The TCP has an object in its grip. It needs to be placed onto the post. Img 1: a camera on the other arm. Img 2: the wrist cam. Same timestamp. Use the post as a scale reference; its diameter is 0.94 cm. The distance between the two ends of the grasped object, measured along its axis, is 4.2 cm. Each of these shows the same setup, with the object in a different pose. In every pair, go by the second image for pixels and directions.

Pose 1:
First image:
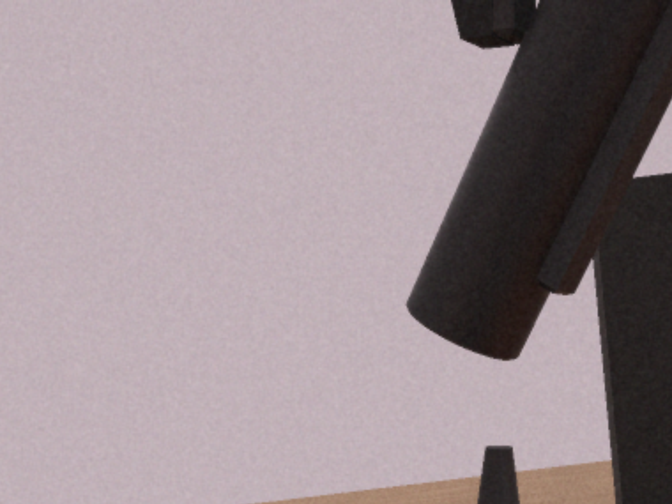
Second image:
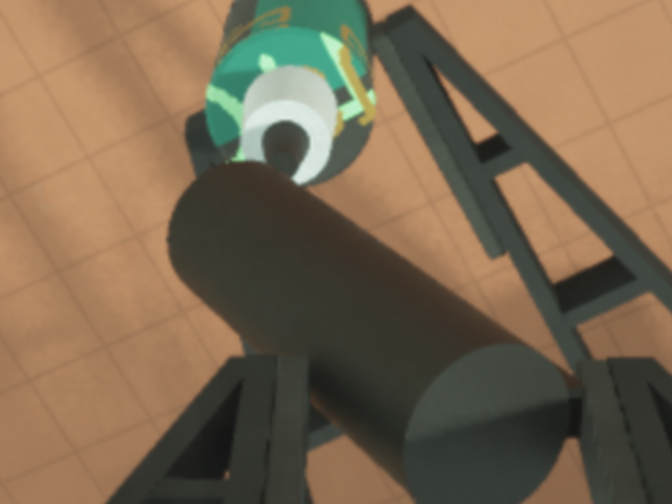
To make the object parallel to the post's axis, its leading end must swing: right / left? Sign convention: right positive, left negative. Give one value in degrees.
27
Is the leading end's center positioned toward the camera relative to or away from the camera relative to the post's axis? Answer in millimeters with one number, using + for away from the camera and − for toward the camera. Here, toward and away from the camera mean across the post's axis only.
2
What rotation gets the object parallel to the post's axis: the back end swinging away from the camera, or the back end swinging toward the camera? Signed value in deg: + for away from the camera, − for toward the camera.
5
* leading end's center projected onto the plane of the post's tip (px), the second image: [243, 182]

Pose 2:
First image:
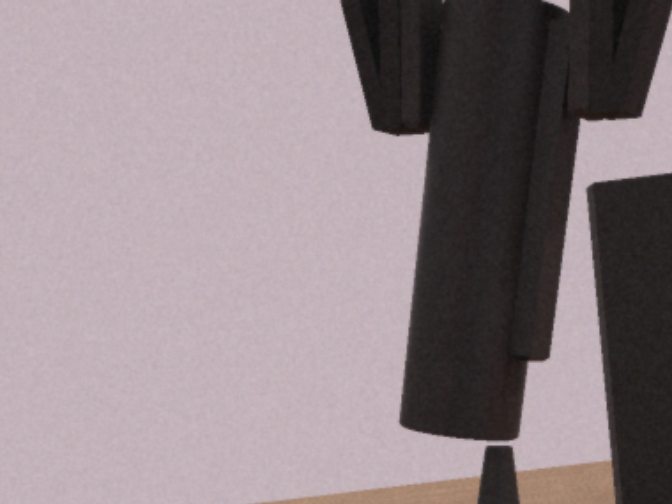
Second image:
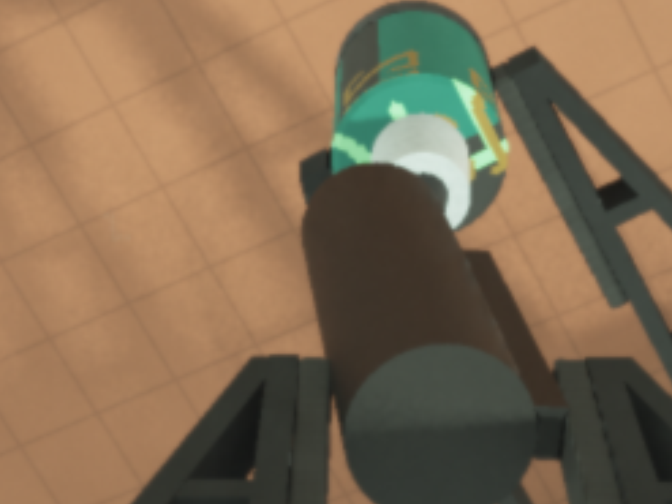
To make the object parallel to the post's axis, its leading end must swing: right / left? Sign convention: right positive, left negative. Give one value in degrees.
6
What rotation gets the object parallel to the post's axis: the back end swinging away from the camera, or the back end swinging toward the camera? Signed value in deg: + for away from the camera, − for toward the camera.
3
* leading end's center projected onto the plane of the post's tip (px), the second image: [373, 224]

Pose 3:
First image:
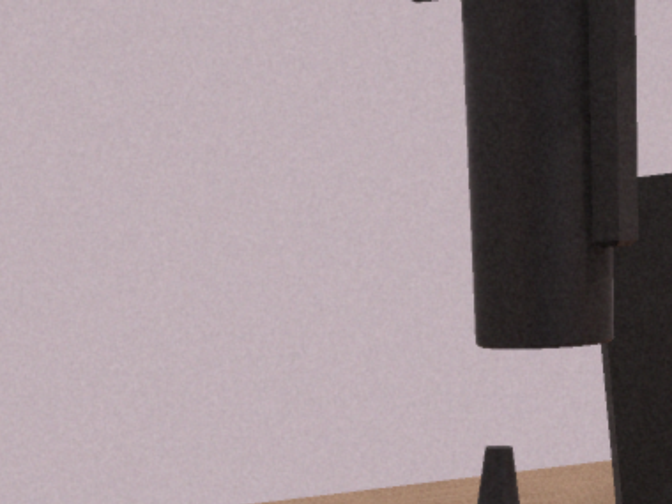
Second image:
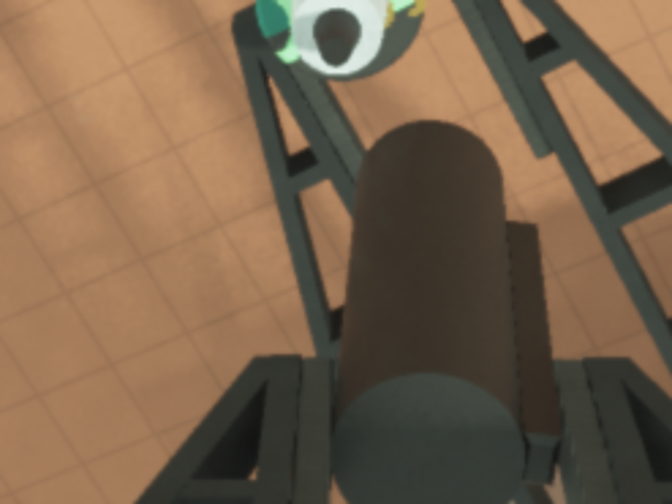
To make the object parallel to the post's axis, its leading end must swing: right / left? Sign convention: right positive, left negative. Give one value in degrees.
-1
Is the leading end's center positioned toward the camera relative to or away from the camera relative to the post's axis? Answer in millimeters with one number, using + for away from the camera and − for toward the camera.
8
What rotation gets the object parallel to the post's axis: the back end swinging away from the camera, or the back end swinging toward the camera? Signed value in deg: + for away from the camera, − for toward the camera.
-3
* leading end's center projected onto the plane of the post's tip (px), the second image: [427, 141]

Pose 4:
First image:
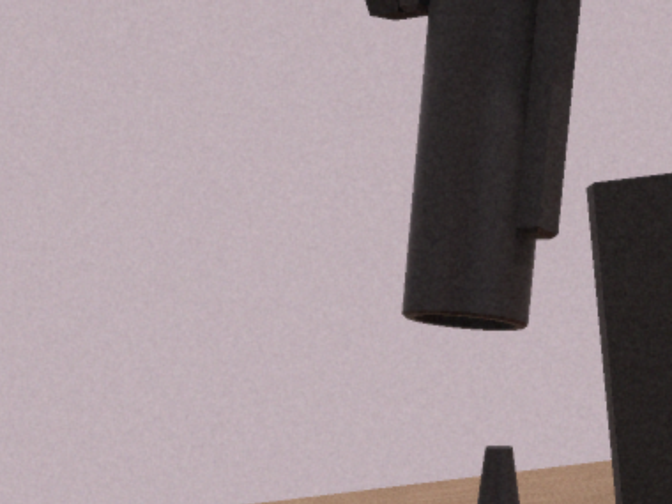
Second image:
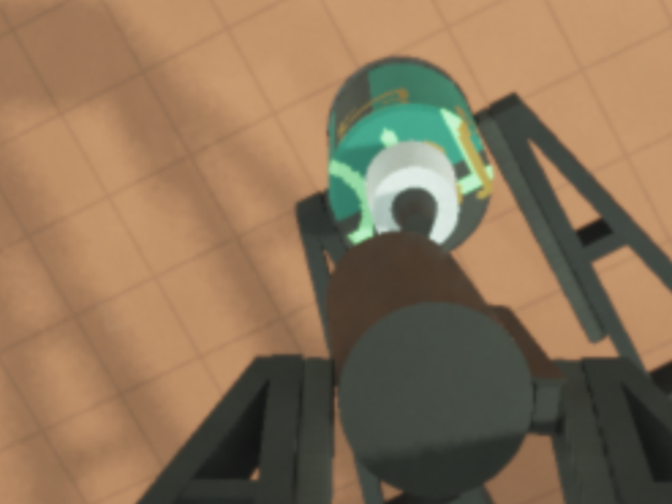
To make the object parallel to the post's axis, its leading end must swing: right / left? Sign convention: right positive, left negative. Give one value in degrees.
3
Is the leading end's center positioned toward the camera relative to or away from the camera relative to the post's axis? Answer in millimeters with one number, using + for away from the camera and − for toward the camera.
3
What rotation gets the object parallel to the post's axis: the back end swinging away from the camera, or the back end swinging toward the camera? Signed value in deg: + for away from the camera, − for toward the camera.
8
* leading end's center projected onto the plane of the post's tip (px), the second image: [392, 261]

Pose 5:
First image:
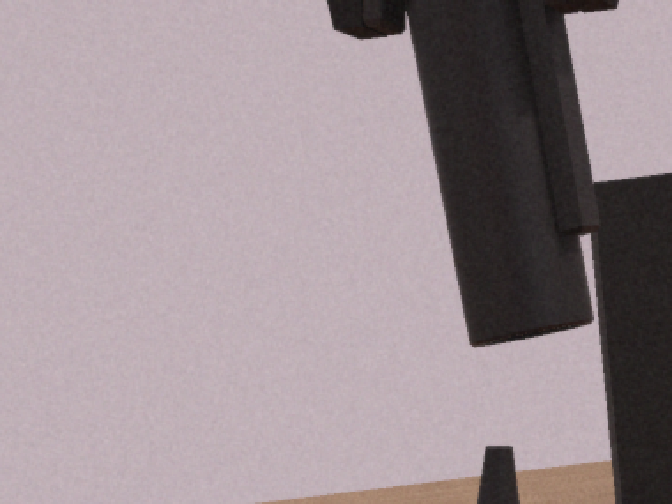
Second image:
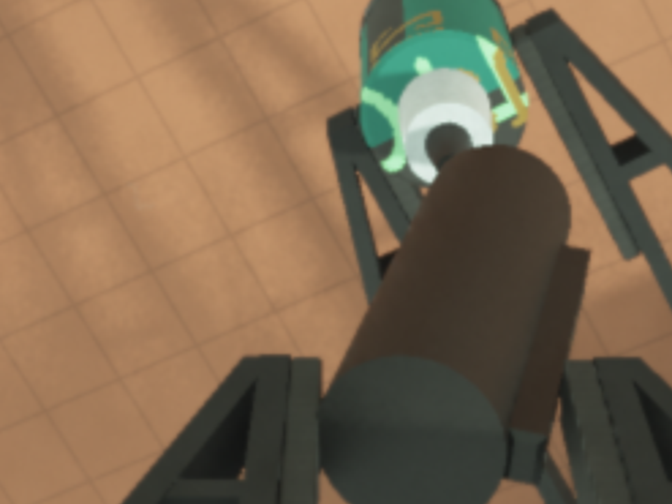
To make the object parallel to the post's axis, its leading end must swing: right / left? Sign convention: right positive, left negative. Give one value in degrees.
-12
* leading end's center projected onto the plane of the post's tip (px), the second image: [489, 167]
